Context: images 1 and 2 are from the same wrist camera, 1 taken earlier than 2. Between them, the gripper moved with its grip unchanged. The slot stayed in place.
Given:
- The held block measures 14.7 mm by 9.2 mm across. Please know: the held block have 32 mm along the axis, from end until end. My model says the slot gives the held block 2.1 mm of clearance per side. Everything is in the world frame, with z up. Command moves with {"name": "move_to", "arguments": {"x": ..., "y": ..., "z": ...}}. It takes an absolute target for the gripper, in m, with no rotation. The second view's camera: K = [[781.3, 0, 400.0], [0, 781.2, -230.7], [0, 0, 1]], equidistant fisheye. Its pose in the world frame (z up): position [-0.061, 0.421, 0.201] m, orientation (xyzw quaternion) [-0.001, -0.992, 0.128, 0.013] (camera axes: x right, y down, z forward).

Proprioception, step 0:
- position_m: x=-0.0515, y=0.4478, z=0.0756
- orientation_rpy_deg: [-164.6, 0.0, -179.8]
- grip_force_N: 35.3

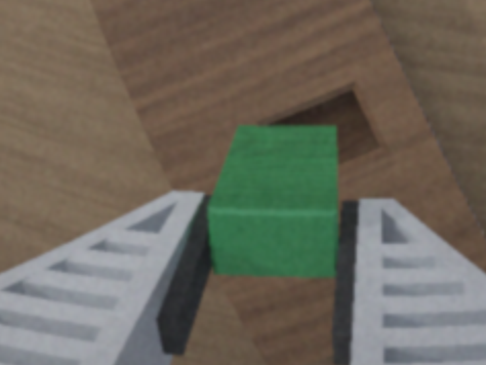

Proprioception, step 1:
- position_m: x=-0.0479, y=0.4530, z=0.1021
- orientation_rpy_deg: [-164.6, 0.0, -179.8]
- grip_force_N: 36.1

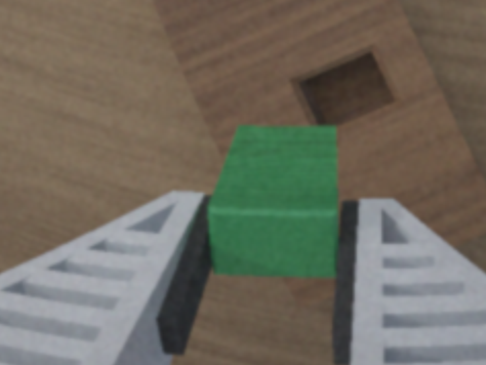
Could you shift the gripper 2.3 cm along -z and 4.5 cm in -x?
{"name": "move_to", "arguments": {"x": -0.0929, "y": 0.4530, "z": 0.0791}}

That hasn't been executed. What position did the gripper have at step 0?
x=-0.0515, y=0.4478, z=0.0756

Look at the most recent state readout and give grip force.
36.1 N
